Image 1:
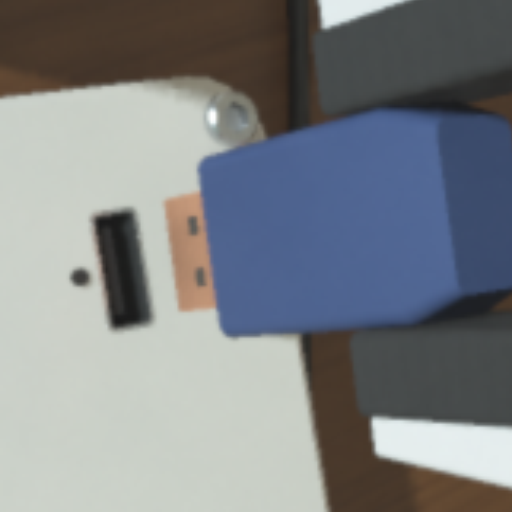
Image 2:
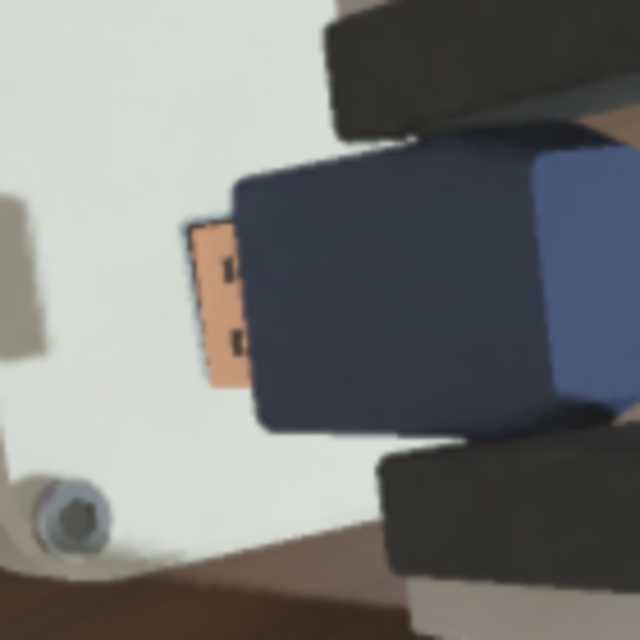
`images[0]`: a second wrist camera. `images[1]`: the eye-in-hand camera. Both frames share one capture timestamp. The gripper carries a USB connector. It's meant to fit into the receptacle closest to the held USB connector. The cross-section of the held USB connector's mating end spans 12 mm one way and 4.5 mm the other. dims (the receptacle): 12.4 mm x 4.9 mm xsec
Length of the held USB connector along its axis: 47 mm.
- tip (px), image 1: (188, 253)
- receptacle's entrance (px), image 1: (122, 269)
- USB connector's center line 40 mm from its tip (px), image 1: (425, 213)
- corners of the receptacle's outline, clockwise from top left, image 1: (92, 216), (132, 210), (151, 321), (112, 329)
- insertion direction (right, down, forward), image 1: [-0.48, 0.05, 0.88]
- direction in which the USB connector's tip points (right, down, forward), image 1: [-0.51, 0.08, 0.86]
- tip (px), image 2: (226, 306)
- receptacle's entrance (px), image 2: (223, 297)
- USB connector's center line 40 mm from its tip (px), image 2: (525, 280)
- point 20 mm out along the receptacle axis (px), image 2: (354, 279)
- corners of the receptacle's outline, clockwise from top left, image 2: (183, 224), (237, 215), (262, 369), (208, 379)
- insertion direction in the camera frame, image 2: [-0.45, 0.03, 0.89]
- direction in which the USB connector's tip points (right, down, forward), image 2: [-0.42, 0.01, 0.91]
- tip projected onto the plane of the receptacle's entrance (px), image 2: (178, 312)
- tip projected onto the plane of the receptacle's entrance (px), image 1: (154, 258)
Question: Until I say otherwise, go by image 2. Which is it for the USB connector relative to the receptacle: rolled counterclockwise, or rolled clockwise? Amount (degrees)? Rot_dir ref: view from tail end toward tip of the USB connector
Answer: clockwise, 3°
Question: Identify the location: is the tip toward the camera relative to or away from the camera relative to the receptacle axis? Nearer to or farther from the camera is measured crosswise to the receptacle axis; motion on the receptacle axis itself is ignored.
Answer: toward
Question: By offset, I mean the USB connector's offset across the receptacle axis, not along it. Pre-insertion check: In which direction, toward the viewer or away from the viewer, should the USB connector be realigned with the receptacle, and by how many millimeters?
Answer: Away from the viewer, 4.1 mm
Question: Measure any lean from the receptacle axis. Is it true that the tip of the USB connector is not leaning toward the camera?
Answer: Yes
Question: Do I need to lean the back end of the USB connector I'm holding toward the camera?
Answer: No.
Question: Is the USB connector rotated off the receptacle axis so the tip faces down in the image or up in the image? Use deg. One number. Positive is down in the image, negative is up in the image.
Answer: -1
